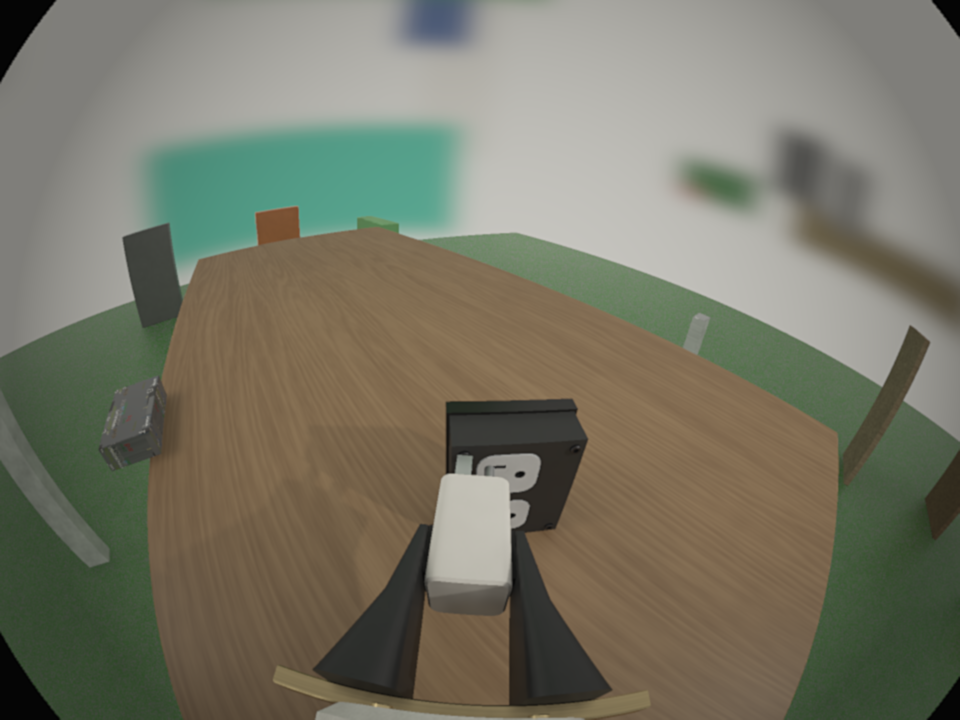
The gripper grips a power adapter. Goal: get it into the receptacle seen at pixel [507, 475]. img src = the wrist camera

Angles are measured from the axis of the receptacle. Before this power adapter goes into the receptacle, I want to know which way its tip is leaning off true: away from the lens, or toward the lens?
Away from the lens
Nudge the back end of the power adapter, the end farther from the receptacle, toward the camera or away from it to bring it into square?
Away from it
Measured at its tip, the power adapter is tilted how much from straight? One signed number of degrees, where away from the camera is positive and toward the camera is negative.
+5°
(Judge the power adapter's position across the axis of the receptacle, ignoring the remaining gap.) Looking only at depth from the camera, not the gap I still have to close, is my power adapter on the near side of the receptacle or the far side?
It's on the near side.
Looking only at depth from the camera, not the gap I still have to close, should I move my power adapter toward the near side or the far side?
Toward the far side.
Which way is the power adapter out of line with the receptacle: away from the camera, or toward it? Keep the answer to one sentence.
It is out of line toward the camera.
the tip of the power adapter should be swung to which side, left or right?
left
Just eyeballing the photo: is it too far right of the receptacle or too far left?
It's too far left.
